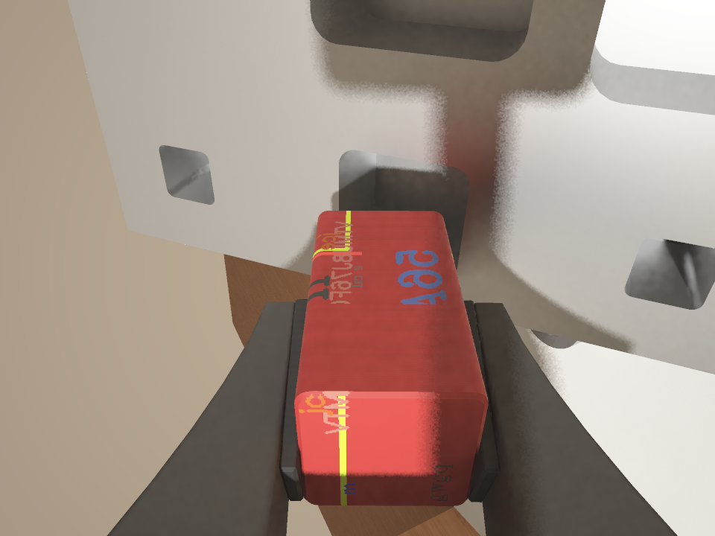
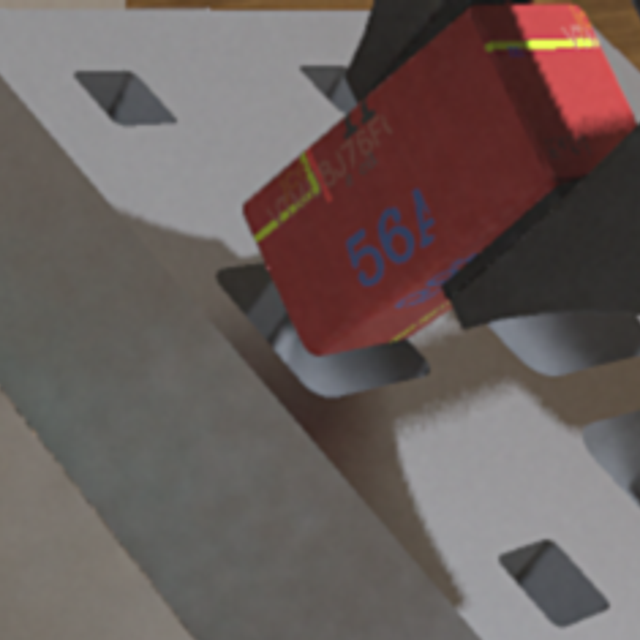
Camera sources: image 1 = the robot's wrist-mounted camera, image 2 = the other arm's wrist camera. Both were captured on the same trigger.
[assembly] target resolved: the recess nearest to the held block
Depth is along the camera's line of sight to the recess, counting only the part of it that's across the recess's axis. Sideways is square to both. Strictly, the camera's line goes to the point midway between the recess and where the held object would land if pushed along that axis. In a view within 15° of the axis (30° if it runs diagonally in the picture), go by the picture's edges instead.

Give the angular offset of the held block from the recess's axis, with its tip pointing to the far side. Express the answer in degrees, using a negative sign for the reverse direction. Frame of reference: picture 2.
11
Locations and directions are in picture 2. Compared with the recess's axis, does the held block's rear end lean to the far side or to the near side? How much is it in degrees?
Near side, 11 degrees
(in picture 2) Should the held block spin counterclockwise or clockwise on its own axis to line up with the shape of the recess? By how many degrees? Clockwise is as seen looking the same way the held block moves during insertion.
Clockwise, 1 degree
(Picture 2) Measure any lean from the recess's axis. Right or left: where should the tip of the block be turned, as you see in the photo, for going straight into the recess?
right
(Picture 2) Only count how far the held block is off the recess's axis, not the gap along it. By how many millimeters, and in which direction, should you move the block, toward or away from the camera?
4 mm away from the camera
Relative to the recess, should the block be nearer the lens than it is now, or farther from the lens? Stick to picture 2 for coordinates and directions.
Farther
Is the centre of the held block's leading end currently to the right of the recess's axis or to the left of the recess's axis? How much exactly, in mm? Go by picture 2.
Left, 4 mm
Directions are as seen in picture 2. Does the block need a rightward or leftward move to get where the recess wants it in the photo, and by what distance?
Rightward, 4 mm
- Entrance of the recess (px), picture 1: (398, 218)
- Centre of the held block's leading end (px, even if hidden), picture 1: (379, 261)
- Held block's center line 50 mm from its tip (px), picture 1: (388, 447)
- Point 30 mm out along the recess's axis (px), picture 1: (352, 291)
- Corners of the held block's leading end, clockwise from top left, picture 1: (320, 211), (441, 212), (431, 305), (324, 305)
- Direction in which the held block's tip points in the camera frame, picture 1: [0.01, -0.58, 0.82]
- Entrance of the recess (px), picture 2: (324, 322)
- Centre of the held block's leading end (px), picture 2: (327, 272)
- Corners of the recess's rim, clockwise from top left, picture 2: (205, 270), (330, 253), (439, 373), (318, 400)
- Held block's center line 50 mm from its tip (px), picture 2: (559, 95)
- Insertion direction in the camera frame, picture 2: [-0.41, 0.63, 0.66]
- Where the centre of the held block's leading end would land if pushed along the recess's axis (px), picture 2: (298, 323)
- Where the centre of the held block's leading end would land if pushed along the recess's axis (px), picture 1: (393, 238)
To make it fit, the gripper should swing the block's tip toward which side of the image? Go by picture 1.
Right
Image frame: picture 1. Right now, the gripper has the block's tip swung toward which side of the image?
Left
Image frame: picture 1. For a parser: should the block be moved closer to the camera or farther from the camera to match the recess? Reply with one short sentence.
It should be moved closer to the camera.
